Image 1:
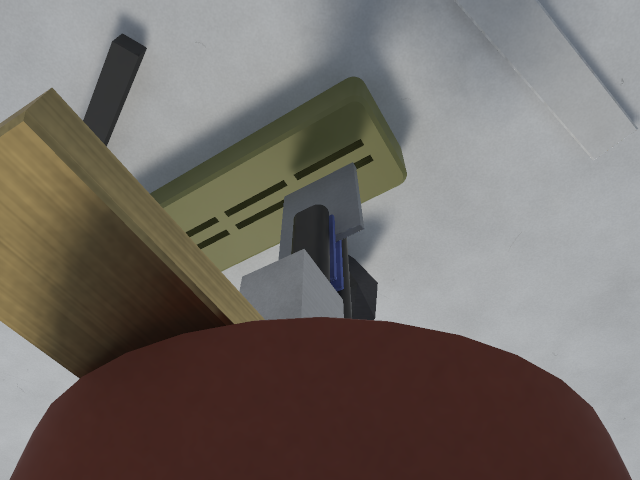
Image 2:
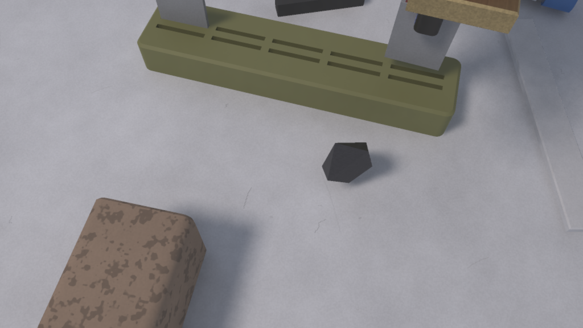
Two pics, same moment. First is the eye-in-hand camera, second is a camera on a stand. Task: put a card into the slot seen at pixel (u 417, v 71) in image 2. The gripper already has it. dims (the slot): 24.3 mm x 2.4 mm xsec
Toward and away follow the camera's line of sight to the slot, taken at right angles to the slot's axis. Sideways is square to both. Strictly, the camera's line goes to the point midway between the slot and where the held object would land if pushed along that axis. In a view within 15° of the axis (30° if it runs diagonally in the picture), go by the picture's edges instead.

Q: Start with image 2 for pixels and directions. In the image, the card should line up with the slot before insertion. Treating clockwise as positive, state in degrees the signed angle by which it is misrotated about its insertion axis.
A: +2°
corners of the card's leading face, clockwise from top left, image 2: x=385, y=53, x=438, y=67, x=438, y=70, x=384, y=57
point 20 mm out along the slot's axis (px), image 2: x=428, y=40
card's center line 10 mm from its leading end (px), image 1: x=319, y=199
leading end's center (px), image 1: x=319, y=182
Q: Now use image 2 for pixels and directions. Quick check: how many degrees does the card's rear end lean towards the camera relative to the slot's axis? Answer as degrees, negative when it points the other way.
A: 1
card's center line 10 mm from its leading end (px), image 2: x=417, y=46
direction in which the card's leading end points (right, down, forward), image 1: [0.00, -0.60, 0.80]
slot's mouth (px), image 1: x=328, y=160
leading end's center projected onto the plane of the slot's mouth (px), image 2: x=407, y=72
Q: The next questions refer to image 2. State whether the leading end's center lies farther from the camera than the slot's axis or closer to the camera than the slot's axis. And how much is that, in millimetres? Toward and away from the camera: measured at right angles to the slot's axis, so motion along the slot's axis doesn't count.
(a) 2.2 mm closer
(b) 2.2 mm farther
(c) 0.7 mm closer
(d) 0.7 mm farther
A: a
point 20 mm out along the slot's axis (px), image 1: x=327, y=193
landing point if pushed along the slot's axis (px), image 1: x=320, y=170
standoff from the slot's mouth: 7.2 mm
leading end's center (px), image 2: x=411, y=62
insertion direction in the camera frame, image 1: [0.03, -0.60, 0.80]
